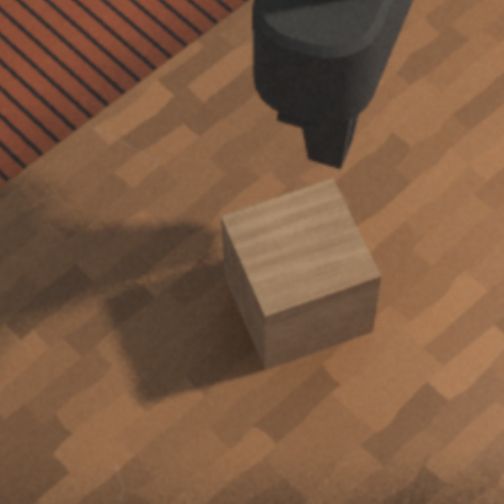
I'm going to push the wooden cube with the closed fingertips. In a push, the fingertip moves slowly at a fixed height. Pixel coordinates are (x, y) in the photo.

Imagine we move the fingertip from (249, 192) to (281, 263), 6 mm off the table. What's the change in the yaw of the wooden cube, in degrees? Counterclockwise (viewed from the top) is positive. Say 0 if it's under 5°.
0
